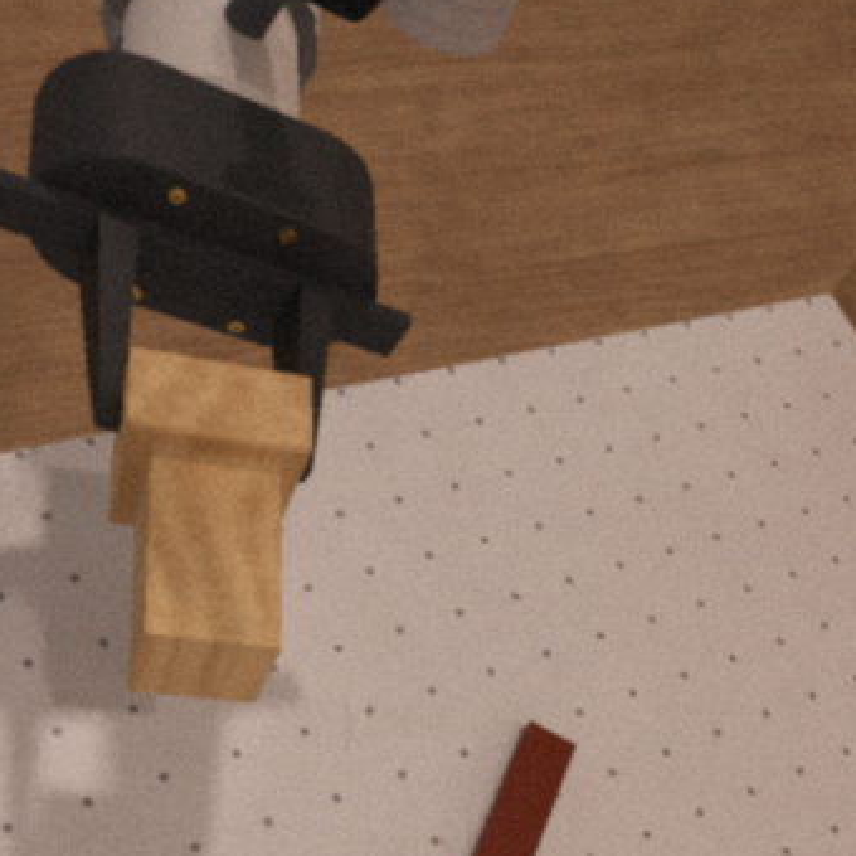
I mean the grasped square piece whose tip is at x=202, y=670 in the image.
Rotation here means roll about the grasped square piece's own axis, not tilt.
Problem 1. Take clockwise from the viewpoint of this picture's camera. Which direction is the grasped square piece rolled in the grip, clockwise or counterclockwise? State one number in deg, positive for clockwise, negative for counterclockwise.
-11
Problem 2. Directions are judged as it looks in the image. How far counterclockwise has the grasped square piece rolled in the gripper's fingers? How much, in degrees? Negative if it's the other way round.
11
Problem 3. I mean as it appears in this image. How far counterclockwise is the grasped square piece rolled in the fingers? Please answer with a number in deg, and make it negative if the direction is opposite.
11
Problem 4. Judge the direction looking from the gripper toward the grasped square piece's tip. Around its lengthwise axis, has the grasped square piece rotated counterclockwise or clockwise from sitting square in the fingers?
clockwise
